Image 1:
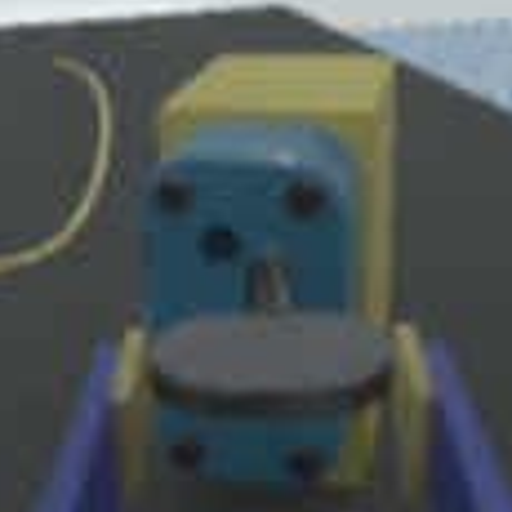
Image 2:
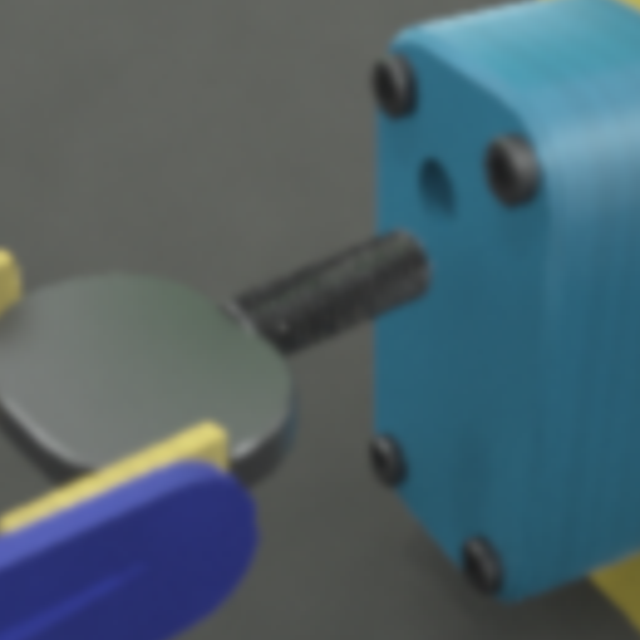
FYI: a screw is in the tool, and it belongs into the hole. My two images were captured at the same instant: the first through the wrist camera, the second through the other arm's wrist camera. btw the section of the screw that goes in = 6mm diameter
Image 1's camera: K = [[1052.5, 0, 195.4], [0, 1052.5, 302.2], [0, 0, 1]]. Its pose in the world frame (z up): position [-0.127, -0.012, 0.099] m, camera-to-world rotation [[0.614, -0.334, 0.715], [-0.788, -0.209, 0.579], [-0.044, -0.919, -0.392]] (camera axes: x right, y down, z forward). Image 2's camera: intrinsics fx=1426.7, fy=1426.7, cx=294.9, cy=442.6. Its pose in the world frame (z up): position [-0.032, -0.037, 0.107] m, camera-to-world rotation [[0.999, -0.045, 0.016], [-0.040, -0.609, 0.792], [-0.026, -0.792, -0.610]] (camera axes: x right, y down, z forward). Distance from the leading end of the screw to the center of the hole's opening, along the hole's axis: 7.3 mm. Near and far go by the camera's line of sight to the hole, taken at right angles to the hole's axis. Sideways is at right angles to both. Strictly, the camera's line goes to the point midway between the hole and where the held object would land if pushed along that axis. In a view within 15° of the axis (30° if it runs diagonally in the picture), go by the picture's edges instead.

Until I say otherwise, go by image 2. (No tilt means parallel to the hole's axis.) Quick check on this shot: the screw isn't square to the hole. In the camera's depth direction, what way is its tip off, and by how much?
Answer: Away from the camera, 8.7°
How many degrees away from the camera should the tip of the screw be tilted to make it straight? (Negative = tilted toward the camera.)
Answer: -8.7°
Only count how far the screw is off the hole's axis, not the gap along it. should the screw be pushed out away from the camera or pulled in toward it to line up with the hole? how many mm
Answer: pushed out away from the camera, 6 mm
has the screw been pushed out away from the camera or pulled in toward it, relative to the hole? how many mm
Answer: pulled in toward the camera, 6 mm
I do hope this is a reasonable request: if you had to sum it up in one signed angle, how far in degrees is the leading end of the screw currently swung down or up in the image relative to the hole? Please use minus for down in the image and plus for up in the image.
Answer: +6.2°
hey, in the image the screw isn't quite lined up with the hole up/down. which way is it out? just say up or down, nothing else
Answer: down
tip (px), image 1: (268, 271)
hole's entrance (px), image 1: (220, 246)
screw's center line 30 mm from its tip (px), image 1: (270, 378)
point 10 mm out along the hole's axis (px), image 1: (203, 272)
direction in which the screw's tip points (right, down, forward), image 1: [0.06, -0.40, 0.91]
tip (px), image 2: (409, 262)
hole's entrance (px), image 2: (436, 194)
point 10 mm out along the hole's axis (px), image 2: (333, 221)
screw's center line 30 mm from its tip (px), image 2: (87, 403)
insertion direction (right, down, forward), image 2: [0.90, -0.29, 0.34]
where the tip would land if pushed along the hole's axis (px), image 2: (487, 240)
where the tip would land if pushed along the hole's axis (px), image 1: (277, 252)
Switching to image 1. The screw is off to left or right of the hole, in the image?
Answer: Right
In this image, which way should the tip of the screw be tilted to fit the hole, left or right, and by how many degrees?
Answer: Right, 9.6 degrees
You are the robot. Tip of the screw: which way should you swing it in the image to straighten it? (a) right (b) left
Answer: a
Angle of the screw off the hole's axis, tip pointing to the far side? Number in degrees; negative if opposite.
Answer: 4.8
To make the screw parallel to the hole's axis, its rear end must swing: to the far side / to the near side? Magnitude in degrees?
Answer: far side, 4.8°
